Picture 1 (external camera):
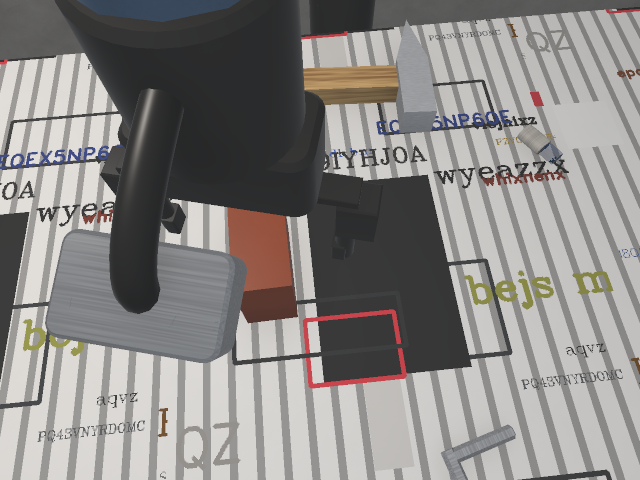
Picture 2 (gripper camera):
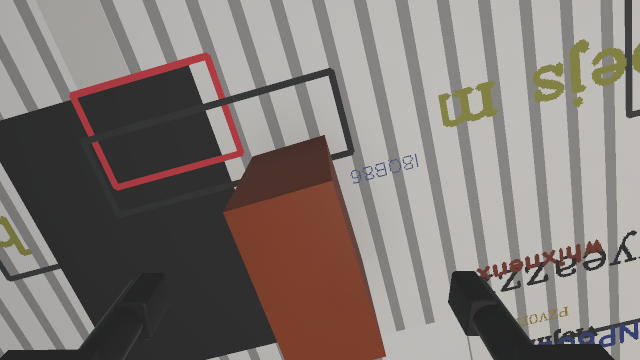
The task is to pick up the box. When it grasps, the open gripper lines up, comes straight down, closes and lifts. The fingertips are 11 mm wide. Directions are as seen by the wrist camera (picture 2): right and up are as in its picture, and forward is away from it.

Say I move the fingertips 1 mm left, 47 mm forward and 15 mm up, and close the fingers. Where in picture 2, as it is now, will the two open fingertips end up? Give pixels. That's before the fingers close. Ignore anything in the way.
(204, 229) and (415, 229)

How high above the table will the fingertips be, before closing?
24 mm

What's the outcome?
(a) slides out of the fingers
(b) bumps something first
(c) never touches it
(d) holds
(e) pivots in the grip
d

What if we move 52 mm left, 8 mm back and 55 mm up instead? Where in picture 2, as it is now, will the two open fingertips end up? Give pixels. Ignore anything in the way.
(3, 130) and (305, 131)

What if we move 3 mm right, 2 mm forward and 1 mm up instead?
(178, 285) and (456, 283)
